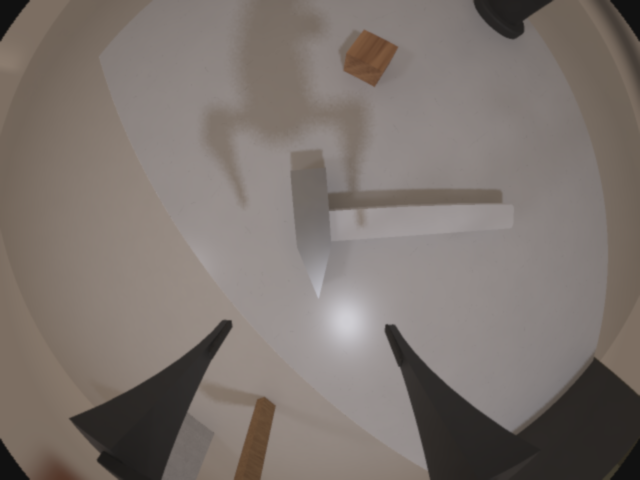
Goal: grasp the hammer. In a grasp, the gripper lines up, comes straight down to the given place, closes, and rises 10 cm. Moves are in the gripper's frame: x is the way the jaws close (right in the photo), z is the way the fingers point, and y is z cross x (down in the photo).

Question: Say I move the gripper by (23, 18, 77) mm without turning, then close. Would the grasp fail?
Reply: Yes

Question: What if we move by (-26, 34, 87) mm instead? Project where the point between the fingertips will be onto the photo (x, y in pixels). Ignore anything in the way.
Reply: (288, 308)

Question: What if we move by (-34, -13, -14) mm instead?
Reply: (246, 320)

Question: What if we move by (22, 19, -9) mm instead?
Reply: (339, 359)

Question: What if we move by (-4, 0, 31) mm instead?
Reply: (305, 305)

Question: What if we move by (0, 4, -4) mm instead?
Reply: (305, 336)

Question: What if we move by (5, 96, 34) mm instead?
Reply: (316, 387)

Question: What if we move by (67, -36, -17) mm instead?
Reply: (425, 287)
